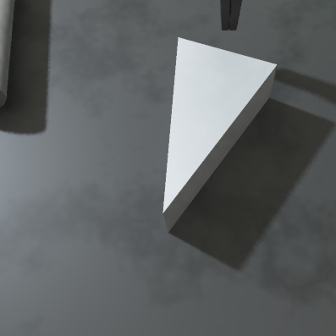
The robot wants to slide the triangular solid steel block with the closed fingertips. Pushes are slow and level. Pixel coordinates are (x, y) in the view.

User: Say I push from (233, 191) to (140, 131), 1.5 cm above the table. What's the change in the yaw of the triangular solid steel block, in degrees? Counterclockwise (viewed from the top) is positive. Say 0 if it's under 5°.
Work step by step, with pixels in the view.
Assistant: In the view, it goes mostly left.
The center of mass is at (207, 115).
The push's line passes below the center of mass.
Pushing left, below the center of mass, turns it clockwise.
Answer: -50
